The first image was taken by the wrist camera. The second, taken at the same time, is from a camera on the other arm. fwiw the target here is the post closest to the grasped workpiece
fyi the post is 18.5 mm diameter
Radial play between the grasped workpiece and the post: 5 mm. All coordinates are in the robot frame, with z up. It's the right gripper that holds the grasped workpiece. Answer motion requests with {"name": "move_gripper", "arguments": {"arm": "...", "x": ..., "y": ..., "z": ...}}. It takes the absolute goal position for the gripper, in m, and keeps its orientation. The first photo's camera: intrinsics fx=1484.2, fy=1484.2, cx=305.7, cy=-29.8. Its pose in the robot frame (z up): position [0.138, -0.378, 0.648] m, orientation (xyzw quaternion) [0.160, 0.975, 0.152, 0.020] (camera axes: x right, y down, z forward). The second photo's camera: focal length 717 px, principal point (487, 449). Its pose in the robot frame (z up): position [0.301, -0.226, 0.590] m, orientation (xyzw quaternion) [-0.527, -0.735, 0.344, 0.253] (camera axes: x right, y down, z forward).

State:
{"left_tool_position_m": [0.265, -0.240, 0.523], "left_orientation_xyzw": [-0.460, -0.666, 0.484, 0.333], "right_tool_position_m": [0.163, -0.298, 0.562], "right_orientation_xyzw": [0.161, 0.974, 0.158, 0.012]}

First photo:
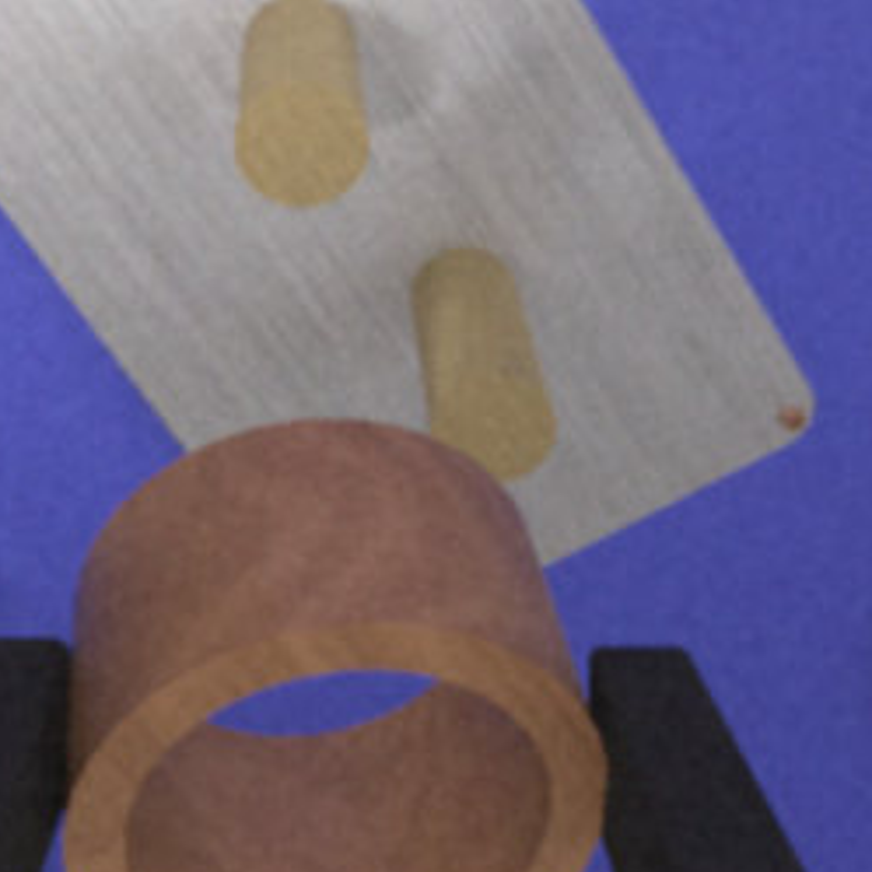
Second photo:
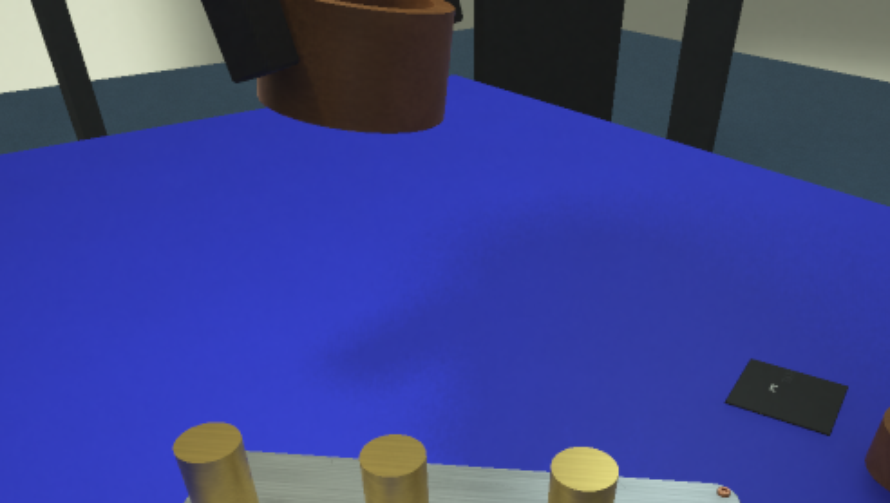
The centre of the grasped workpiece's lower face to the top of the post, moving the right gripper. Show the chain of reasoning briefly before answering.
Now at [0.163, -0.298, 0.562]
Move by [0.000, 0.002, -0.090]
x: 0.163 + 0.000 = 0.163
y: -0.298 + 0.002 = -0.296
z: 0.562 - 0.090 = 0.472
Answer: {"name": "move_gripper", "arguments": {"arm": "right", "x": 0.163, "y": -0.296, "z": 0.472}}
